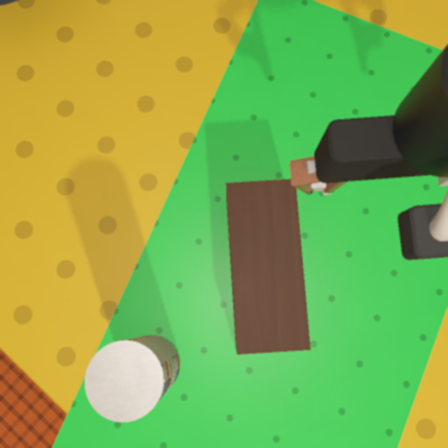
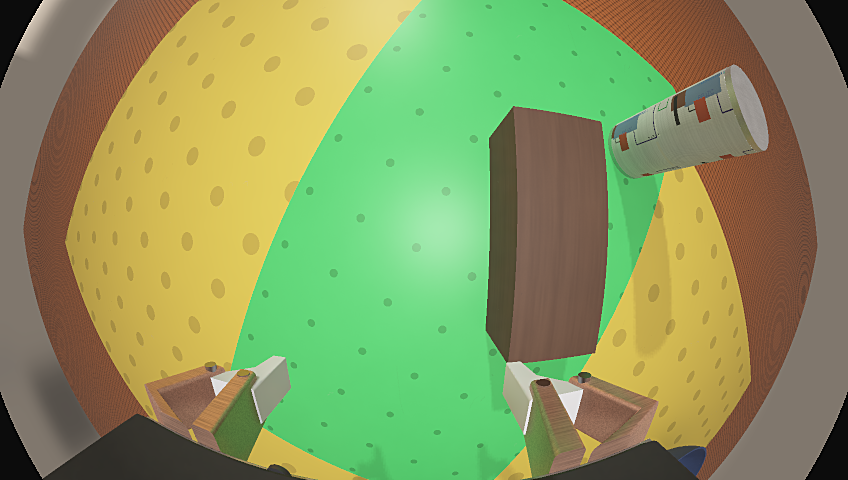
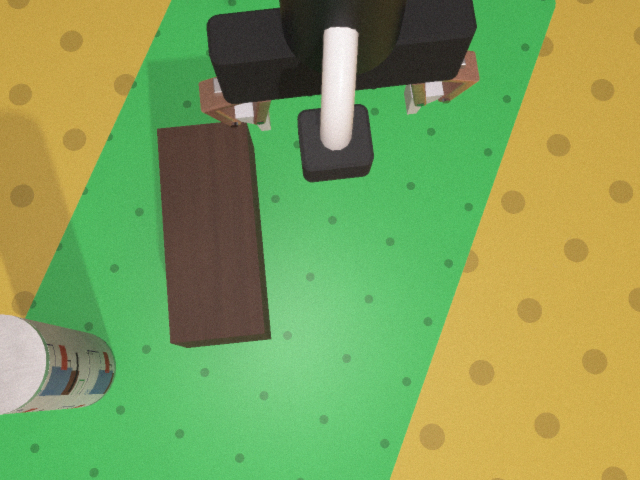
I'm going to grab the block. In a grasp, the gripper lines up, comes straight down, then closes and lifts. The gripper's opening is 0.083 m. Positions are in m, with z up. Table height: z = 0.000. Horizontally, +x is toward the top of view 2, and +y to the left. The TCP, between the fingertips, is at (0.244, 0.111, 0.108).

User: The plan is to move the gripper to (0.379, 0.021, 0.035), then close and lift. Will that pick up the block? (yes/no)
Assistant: no

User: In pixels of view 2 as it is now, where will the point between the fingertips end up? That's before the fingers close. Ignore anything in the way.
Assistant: (540, 112)

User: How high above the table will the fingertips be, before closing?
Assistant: 0.035 m

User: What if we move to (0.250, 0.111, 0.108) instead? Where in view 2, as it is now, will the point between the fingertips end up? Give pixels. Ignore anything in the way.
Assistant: (392, 370)

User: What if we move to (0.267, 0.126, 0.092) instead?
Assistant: (358, 311)
